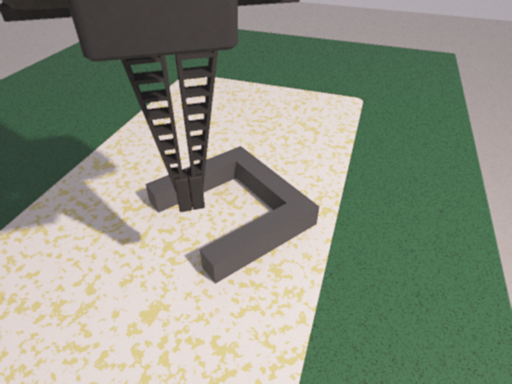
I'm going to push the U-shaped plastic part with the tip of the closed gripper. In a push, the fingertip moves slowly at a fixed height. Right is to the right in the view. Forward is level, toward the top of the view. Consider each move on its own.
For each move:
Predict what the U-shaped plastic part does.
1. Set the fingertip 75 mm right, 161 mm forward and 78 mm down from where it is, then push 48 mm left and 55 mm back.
It slides, and turns counterclockwise by about 10° (seen from above).
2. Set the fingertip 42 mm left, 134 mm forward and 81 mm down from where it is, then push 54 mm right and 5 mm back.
It slides, and turns clockwise by about 15° (seen from above).
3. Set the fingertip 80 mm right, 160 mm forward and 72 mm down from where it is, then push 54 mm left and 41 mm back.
It slides, and turns counterclockwise by about 15° (seen from above).
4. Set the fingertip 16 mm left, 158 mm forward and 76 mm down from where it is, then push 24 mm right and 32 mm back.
It slides along with almost no turn.
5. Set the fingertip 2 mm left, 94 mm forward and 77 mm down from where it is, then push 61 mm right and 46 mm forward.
It slides, and turns clockwise by about 15° (seen from above).
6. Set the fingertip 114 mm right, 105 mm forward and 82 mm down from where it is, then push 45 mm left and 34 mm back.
It slides, and turns clockwise by about 15° (seen from above).
